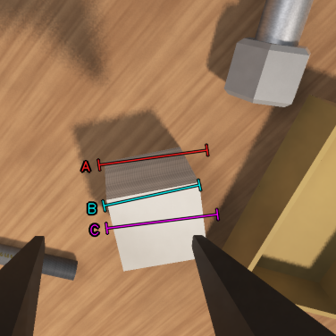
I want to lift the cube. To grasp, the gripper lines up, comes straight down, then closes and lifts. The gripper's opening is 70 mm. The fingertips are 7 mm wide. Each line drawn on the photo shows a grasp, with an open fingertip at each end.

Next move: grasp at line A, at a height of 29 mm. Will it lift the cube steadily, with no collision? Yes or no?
No
